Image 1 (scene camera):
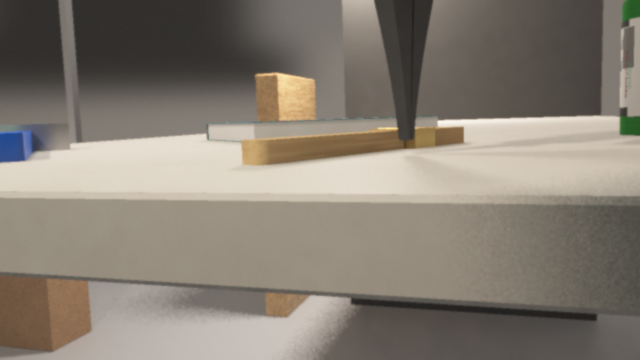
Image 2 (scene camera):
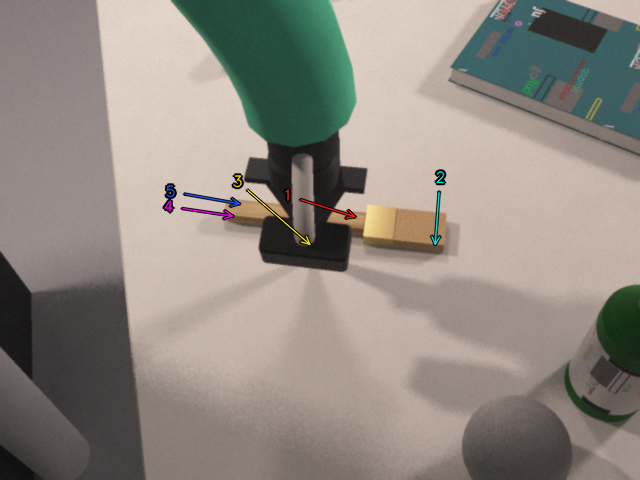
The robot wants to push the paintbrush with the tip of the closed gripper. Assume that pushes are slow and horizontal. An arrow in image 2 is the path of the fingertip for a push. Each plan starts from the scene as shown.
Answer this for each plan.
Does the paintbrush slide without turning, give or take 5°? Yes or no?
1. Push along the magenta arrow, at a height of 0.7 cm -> Yes
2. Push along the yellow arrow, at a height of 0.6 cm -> No
